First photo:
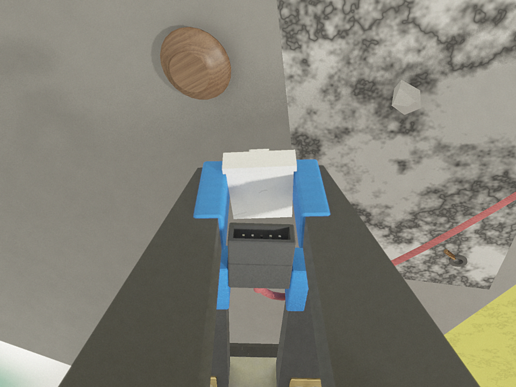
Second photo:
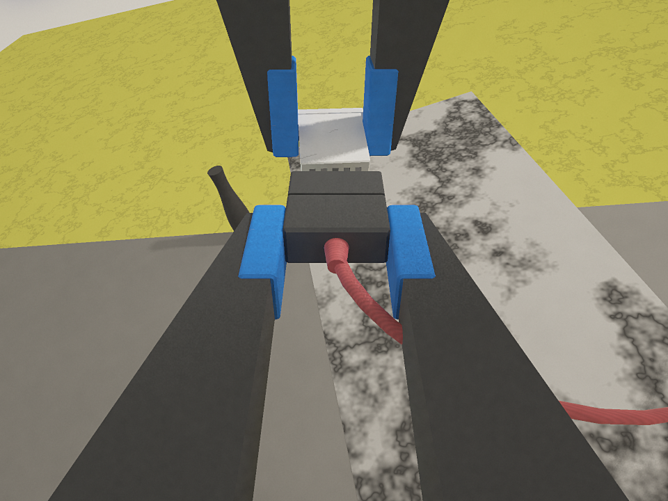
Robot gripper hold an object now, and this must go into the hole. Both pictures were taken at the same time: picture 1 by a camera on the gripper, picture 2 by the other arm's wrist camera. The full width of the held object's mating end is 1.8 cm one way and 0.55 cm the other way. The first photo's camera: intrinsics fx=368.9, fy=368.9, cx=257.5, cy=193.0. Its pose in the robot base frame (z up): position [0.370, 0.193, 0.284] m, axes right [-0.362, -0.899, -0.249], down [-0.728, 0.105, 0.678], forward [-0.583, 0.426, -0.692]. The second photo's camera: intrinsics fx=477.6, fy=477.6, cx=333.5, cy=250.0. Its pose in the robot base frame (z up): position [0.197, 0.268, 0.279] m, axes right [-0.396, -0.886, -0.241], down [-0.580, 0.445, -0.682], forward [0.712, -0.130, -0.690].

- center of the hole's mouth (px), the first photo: (261, 232)
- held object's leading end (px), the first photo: (262, 211)
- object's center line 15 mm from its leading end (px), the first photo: (260, 179)
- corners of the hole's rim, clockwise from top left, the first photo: (233, 225), (289, 226), (290, 239), (232, 238)
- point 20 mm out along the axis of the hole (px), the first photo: (264, 183)
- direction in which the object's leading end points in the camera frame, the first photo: [0.05, 0.64, 0.77]
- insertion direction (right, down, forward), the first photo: [-0.04, 0.78, 0.62]
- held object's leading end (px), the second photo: (335, 170)
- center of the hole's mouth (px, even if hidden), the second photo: (336, 187)
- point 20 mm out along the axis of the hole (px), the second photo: (335, 149)
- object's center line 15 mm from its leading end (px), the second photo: (330, 134)
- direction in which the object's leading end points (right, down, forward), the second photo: [0.08, 0.77, -0.63]
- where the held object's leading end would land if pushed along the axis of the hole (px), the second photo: (335, 188)
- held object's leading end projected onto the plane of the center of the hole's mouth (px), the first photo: (261, 231)
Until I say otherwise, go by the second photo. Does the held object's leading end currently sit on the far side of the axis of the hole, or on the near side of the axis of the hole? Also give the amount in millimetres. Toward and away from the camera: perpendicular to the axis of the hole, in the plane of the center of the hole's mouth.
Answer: 0.3 mm to the far side
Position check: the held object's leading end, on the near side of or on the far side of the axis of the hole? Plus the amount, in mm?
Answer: 0.3 mm to the far side
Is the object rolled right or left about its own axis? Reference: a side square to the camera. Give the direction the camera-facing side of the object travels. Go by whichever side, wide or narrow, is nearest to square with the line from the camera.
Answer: right
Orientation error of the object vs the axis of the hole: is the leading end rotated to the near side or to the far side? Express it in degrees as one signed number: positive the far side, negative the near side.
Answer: 12
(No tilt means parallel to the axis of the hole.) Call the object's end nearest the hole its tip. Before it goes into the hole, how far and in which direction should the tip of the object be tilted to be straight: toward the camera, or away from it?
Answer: 12° toward the camera
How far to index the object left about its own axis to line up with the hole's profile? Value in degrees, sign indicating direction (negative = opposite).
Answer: 1
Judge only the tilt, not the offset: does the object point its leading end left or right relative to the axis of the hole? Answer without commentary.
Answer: right
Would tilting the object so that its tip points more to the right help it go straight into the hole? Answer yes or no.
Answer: no
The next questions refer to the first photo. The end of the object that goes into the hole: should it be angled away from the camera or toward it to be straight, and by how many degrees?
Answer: Toward the camera, 12°
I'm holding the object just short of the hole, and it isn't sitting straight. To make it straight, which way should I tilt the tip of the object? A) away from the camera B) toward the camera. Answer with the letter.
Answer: B
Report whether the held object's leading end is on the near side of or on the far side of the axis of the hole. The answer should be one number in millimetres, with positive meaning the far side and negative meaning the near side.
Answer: 0.3
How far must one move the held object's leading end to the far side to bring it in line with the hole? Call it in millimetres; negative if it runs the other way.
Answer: -0.3
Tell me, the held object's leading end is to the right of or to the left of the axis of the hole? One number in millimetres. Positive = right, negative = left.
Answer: -0.1
